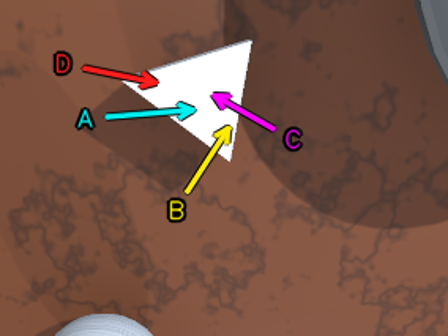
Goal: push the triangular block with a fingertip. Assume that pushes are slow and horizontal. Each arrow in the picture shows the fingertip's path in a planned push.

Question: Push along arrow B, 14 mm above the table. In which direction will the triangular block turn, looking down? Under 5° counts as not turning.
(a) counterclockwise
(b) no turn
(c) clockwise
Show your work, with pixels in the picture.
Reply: The push goes from [187, 191] to [228, 128].
In the picture, it goes mostly up.
The center of mass is at [202, 92].
The push's line passes right of the center of mass.
Pushing up, right of the center of mass, turns it counterclockwise.
Answer: a
